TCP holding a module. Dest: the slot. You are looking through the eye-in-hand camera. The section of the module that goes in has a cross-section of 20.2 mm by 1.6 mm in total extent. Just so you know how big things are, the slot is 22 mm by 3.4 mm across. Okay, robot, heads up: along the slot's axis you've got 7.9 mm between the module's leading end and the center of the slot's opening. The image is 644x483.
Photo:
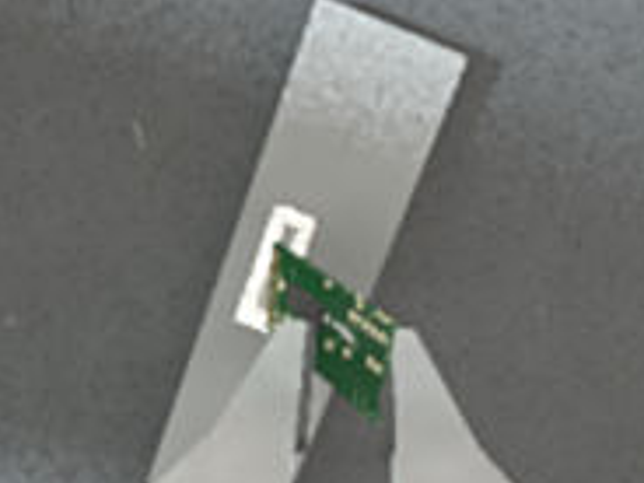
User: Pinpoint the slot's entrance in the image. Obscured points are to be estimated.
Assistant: [274, 271]
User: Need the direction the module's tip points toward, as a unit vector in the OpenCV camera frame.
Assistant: [-0.53, -0.41, 0.74]
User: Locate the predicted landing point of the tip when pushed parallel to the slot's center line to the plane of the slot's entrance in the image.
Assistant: [273, 276]
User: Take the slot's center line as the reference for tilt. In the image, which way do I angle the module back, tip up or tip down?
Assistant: Tip down
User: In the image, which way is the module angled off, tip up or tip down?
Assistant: Tip up
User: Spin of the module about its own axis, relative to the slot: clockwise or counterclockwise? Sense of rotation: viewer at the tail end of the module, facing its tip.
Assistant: Counterclockwise
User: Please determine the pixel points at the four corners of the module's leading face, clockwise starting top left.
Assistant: [271, 240], [278, 240], [270, 325], [263, 326]
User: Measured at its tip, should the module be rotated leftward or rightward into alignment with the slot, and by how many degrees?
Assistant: Rightward, 31°
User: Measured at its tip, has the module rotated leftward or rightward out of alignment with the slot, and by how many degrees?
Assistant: Leftward, 31°
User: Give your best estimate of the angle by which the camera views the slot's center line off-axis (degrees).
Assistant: 13°
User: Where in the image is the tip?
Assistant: [271, 284]
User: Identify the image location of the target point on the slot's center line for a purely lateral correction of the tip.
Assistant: [272, 279]
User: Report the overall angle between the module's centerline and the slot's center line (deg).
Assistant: 34°
